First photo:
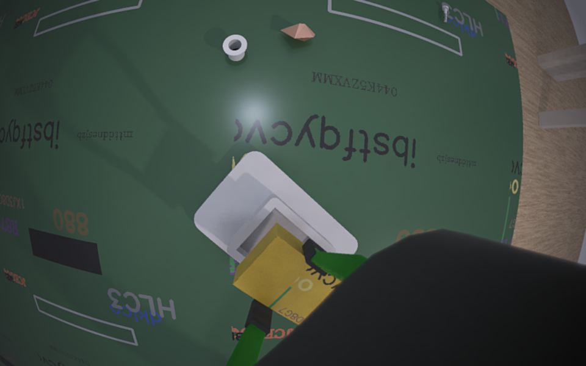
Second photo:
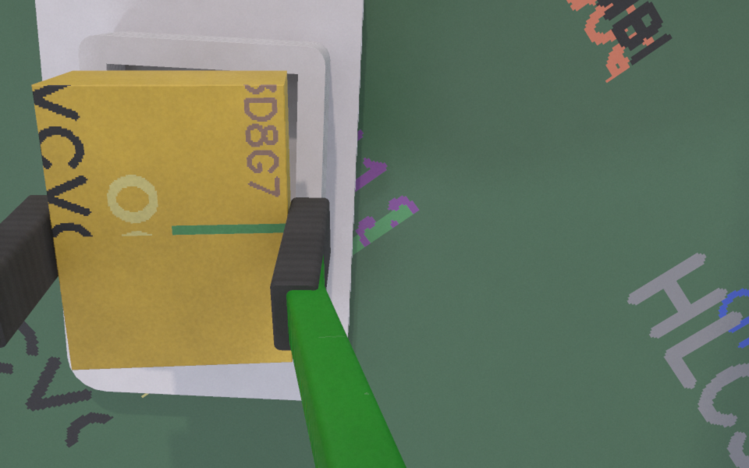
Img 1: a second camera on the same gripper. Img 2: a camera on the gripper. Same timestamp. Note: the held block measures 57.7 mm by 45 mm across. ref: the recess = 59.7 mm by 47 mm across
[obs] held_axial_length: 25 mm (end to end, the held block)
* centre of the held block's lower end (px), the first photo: (287, 267)
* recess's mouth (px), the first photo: (283, 252)
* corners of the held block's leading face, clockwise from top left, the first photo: (276, 222), (336, 267), (296, 305), (237, 266)
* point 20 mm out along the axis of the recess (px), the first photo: (285, 262)
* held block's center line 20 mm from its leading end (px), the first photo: (289, 282)
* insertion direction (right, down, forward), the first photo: [-0.13, -0.10, 0.99]
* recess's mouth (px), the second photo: (204, 186)
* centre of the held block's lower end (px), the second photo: (191, 200)
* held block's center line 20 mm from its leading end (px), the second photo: (176, 227)
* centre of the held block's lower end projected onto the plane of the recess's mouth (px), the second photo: (212, 176)
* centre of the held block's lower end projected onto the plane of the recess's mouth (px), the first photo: (283, 256)
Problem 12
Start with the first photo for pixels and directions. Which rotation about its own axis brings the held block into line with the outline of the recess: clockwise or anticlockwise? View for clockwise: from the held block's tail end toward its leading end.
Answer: clockwise
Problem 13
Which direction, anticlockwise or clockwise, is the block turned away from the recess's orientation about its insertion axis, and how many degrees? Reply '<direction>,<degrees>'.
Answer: anticlockwise,2
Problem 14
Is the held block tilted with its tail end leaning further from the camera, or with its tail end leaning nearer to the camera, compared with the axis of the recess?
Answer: further
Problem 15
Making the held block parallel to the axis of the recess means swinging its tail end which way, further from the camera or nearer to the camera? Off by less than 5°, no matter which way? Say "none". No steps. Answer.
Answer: none
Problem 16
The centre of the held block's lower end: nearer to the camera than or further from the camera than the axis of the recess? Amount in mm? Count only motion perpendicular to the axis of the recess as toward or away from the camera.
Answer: further, 3.6 mm
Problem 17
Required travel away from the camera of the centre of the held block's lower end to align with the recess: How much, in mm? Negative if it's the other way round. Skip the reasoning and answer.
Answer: -3.6
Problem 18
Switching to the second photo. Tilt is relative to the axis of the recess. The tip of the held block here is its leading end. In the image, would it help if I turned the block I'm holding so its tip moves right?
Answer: Yes
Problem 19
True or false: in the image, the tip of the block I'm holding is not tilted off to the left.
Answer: False
